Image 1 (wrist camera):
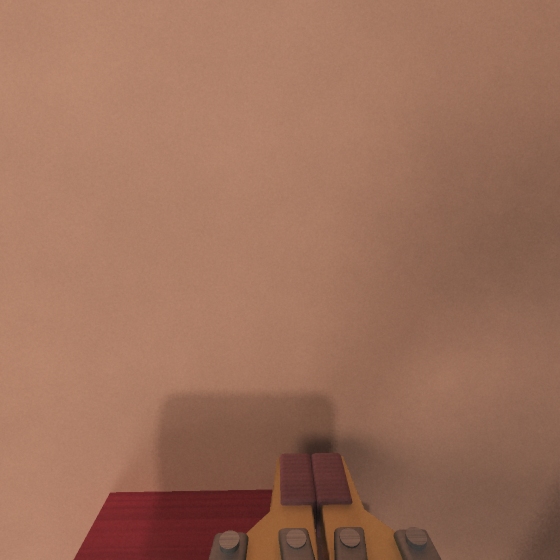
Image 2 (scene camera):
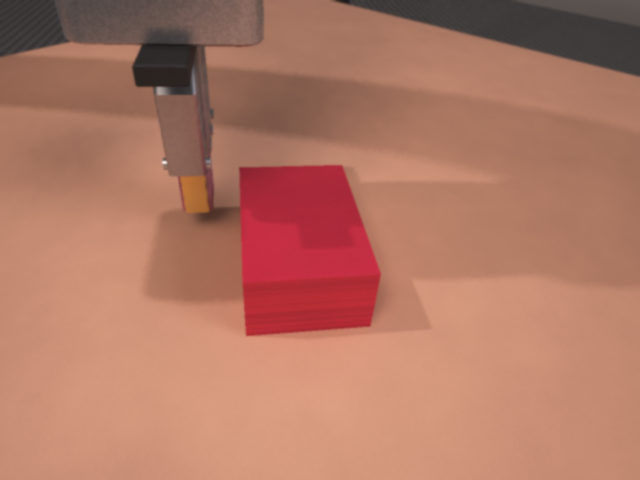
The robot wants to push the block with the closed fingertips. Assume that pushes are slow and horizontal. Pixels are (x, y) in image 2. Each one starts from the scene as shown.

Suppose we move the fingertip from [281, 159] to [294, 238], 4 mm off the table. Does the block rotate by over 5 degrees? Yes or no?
No

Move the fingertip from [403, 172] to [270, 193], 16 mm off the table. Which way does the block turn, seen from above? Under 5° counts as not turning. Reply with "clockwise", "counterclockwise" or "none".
counterclockwise

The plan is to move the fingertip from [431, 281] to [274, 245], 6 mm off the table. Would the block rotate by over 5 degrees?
No

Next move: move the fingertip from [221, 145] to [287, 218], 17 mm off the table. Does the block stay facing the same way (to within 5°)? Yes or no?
Yes

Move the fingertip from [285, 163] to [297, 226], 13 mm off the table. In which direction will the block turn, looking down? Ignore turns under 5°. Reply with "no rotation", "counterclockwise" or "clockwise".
no rotation

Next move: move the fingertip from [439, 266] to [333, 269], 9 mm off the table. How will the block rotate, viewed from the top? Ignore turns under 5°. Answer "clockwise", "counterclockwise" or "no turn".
clockwise

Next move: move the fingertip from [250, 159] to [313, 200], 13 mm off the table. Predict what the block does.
It slides, and turns clockwise by about 15° (seen from above).

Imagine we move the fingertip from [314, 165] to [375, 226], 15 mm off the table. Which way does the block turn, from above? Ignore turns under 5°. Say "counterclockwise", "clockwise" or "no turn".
clockwise

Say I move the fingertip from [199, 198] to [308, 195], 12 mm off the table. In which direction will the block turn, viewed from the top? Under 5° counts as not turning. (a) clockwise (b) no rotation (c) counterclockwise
a

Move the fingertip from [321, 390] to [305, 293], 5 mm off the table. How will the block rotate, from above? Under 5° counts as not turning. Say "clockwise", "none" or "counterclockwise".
none
